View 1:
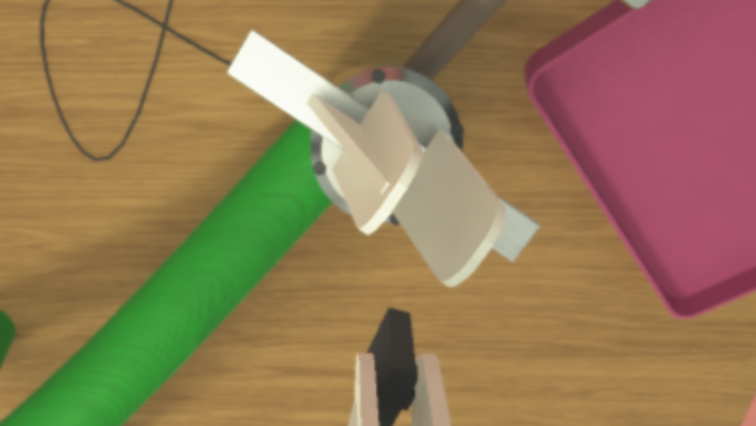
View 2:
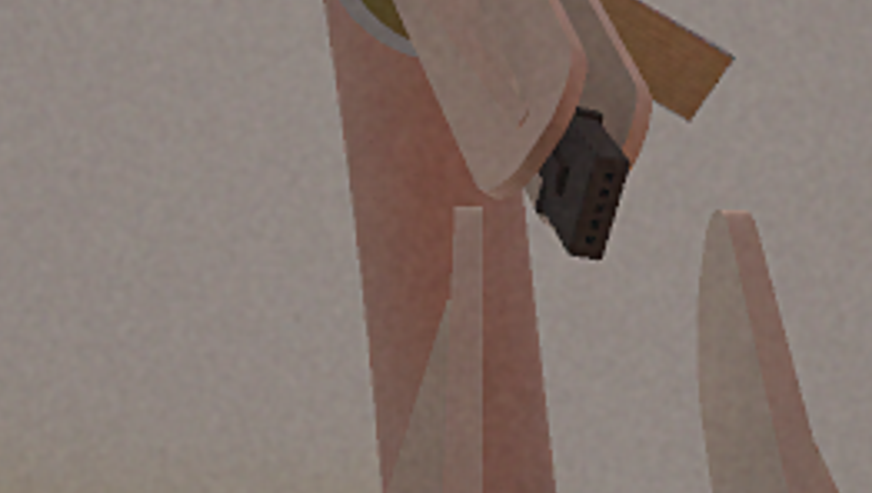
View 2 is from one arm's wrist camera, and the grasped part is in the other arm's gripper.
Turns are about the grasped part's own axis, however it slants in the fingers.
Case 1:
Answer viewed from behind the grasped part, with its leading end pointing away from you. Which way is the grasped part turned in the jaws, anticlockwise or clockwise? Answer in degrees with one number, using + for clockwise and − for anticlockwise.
18
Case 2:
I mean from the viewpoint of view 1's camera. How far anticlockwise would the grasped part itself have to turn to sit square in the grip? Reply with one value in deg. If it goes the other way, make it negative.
18
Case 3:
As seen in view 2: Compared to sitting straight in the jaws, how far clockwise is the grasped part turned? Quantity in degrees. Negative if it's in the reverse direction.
-18
